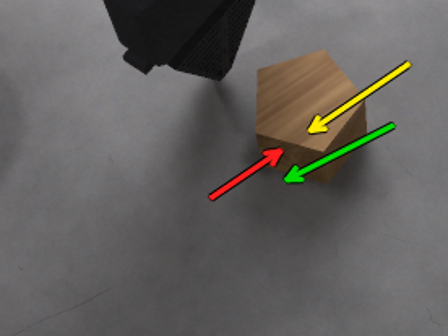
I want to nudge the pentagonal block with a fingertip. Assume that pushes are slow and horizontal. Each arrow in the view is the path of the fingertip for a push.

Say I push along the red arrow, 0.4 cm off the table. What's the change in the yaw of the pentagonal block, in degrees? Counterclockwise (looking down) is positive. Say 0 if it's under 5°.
0
